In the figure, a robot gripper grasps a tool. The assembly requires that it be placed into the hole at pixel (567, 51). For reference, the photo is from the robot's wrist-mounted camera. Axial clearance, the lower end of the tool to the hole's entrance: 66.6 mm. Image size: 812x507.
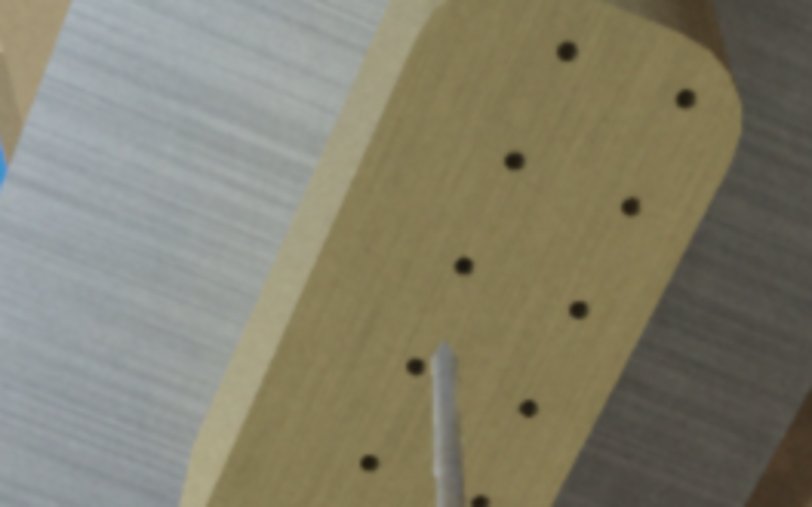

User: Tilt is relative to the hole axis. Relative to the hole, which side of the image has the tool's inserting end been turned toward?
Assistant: Left

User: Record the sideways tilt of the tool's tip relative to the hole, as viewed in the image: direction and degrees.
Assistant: Left, 2°
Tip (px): [444, 341]
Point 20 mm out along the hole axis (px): [573, 121]
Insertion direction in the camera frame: [0.00, -0.40, 0.92]
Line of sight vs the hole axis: 22 deg
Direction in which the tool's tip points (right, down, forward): [-0.04, -0.40, 0.92]
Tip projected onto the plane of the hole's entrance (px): [454, 58]
